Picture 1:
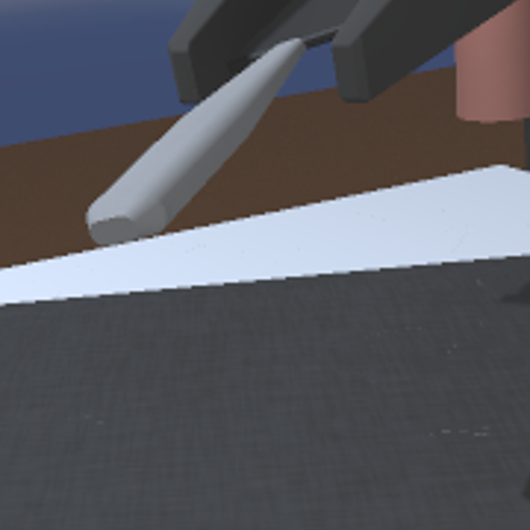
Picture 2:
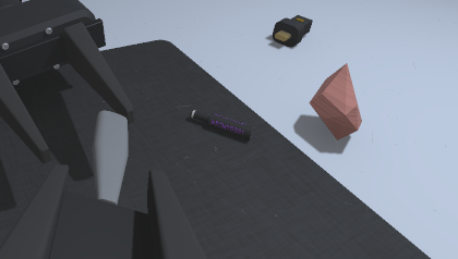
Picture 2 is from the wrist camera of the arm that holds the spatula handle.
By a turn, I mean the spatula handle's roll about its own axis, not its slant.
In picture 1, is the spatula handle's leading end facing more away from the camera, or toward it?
Toward

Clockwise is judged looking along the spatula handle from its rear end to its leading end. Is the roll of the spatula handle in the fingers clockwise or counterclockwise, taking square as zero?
Clockwise

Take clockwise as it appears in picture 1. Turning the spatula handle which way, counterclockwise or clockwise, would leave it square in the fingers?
Clockwise

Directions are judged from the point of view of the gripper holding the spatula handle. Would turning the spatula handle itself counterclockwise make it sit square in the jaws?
Yes
